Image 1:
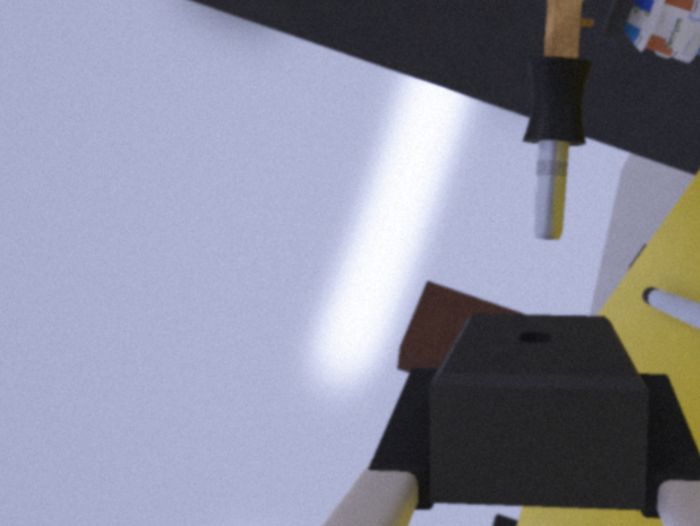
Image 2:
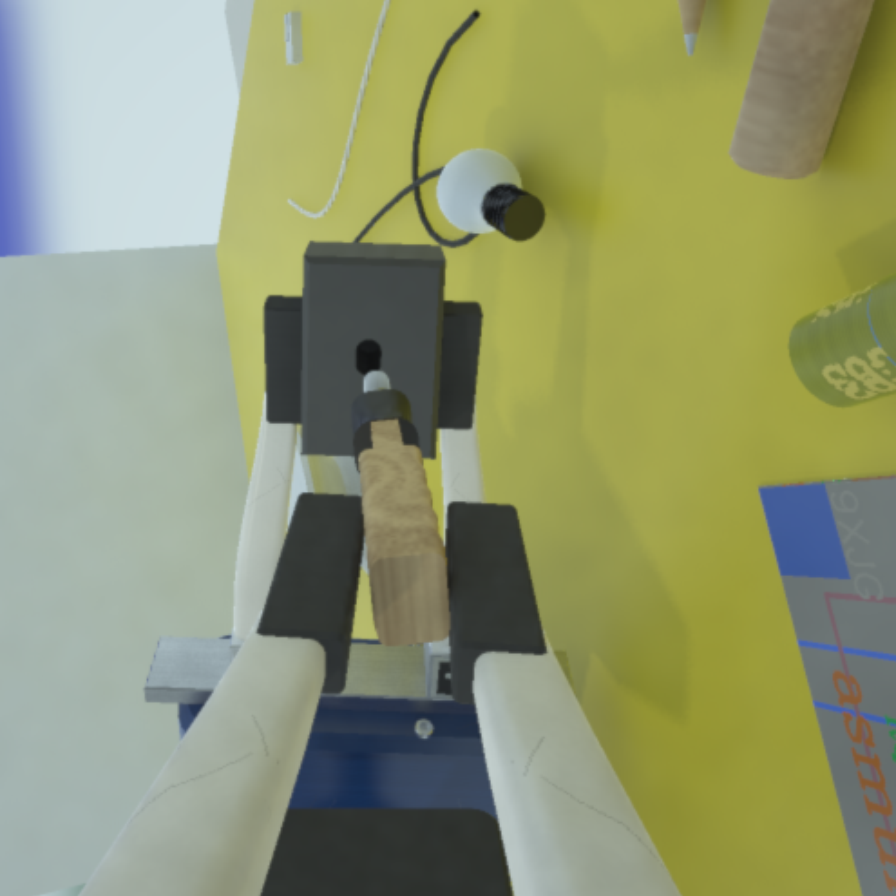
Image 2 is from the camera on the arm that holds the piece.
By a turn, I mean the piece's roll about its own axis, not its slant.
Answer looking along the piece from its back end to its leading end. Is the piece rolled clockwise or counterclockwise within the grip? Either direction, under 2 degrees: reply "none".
Counterclockwise
